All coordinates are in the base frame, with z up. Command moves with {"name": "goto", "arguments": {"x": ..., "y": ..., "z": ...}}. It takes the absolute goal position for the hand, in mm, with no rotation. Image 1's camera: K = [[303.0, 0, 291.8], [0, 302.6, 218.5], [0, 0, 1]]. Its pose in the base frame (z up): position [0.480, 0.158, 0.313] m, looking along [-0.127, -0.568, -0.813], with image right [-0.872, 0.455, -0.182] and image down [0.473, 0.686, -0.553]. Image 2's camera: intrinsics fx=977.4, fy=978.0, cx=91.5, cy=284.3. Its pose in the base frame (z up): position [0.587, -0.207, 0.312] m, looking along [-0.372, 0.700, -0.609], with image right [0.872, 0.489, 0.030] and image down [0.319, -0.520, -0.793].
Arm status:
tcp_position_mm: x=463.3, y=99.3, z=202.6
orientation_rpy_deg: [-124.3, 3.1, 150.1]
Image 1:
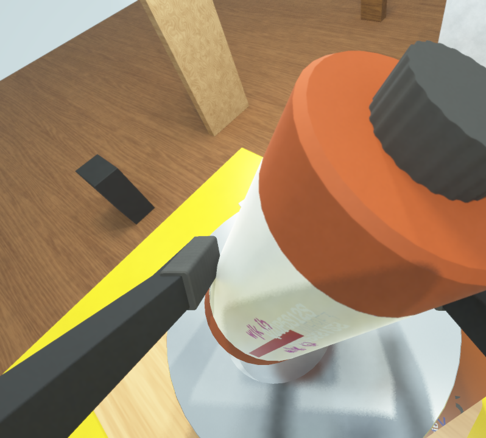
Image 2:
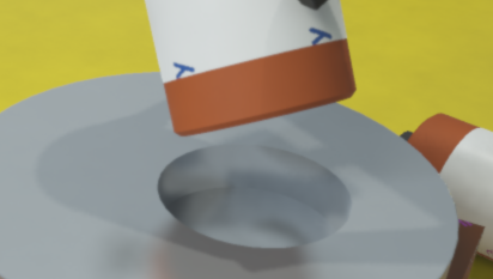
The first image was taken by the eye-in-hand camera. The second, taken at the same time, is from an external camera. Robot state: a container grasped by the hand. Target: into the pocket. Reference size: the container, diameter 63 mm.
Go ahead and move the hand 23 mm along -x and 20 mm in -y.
{"name": "goto", "arguments": {"x": 440.3, "y": 79.3, "z": 202.6}}
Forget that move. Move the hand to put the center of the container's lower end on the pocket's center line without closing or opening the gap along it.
{"name": "goto", "arguments": {"x": 463.1, "y": 100.8, "z": 202.6}}
